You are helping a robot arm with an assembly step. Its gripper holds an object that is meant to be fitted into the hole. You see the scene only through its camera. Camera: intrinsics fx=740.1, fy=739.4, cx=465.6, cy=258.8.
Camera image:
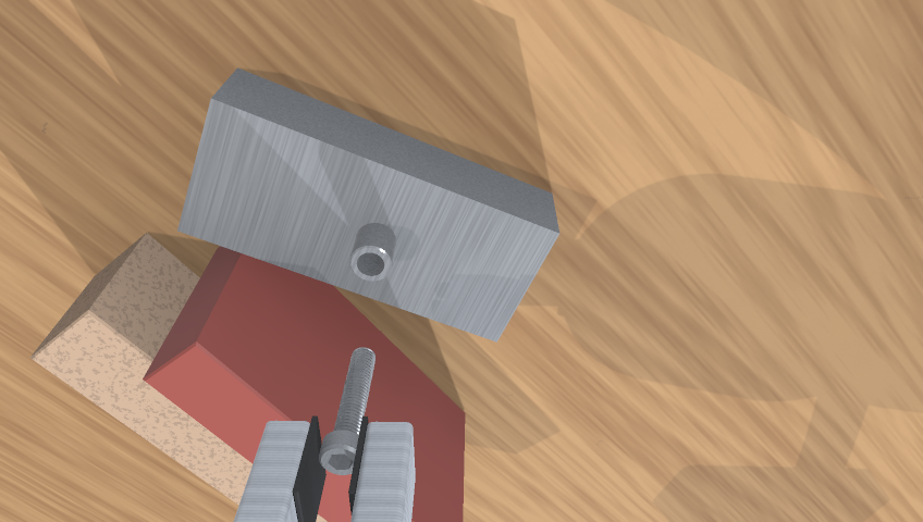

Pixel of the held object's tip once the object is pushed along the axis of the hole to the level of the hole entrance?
[374, 305]
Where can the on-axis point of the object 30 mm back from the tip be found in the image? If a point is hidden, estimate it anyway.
[343, 448]
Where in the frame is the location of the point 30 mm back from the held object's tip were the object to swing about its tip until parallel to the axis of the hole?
[345, 447]
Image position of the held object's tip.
[364, 355]
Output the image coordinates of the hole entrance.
[370, 264]
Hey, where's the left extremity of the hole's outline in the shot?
[356, 261]
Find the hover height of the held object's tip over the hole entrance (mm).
21 mm
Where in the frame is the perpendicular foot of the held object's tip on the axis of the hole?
[359, 312]
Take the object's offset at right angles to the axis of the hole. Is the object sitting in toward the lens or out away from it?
out
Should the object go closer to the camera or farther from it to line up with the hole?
Closer
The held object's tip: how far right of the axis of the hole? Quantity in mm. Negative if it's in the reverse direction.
3
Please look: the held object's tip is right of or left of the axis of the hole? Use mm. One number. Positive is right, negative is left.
3
